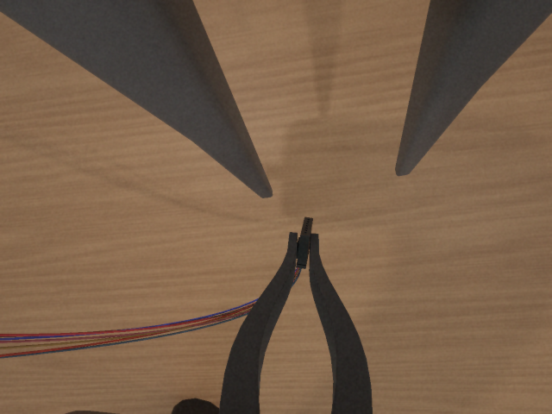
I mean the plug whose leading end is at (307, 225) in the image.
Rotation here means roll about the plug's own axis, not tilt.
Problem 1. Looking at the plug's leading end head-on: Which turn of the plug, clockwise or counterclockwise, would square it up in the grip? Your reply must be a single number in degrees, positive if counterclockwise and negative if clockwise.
5
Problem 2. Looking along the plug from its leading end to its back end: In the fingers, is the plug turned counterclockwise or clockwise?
clockwise
